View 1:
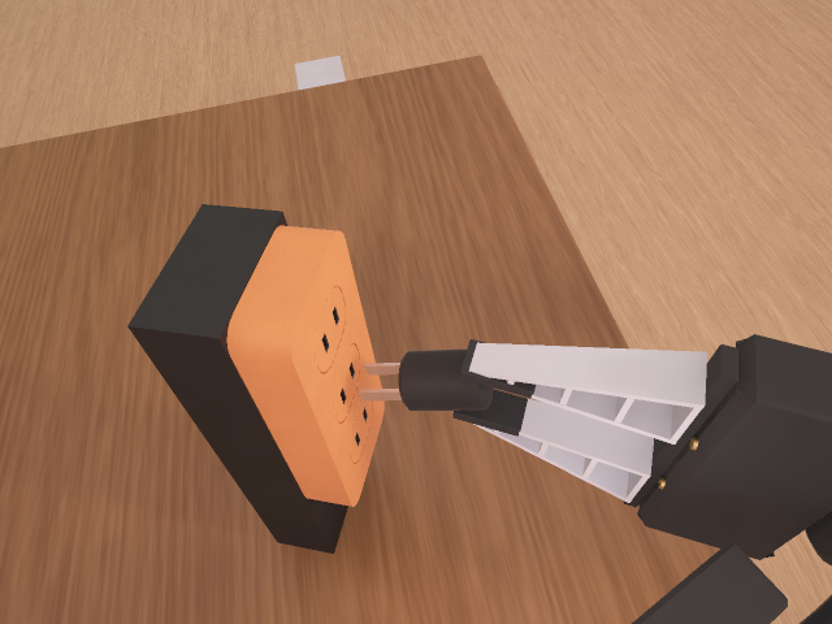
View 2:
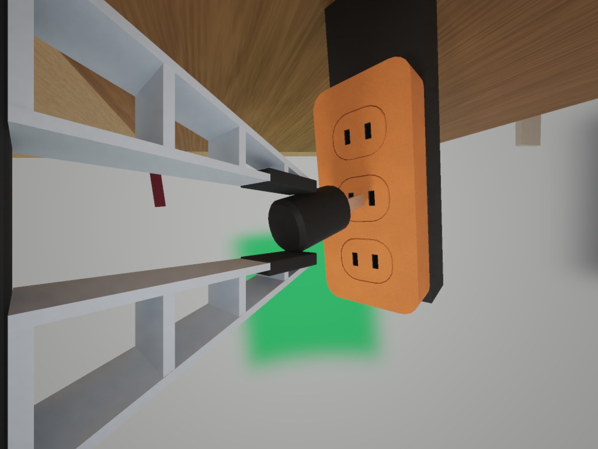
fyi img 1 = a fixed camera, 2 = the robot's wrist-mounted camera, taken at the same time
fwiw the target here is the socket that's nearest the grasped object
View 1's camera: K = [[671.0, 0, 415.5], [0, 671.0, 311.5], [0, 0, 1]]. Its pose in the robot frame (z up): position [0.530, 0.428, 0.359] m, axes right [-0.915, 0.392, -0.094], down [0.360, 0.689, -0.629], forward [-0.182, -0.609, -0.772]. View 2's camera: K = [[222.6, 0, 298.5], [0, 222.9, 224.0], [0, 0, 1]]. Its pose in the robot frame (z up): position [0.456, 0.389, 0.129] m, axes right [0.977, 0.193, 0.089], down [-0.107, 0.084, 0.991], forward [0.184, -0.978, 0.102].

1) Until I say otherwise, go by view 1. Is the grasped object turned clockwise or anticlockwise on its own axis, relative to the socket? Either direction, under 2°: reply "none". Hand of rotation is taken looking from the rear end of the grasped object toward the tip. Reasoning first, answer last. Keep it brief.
Across its tip, its midline runs from (359, 396) to (366, 368)
Matched to the socket, that would run from (359, 396) to (366, 368)
So it's rolled about 0°
So: none

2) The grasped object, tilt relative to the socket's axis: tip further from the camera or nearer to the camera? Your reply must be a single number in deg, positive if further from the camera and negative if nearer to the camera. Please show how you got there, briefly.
If it were straight, the grasped object would be seen about 74° from end-on
It's seen about 69° from end-on
Its rear end leans 74 - 69 = 5° nearer to the camera, so its tip points further from the camera
So: 5

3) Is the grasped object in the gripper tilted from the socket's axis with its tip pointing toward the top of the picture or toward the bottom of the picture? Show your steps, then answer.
Tip at (363, 382)
30 mm back along its center line: (433, 380)
If it were straight, that would be at (434, 392)
The difference has a component of 11.8 px toward the top of the picture
At about 2.52 px/mm, that's 11.8 / 2.52 = 4.7 mm
Its rear end leans asin(4.7 / 30) = 9° that way, so its tip points toward the bottom of the picture
So: down
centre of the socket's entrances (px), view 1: (347, 383)
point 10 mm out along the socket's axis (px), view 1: (371, 386)
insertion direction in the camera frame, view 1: [-0.97, -0.12, 0.21]
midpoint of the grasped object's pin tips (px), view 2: (353, 199)
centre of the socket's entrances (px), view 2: (361, 199)
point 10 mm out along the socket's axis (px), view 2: (352, 200)
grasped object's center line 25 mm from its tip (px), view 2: (325, 211)
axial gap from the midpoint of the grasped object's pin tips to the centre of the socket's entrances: 6.2 mm
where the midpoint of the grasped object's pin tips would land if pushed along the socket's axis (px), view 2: (358, 199)
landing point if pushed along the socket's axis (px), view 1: (348, 380)
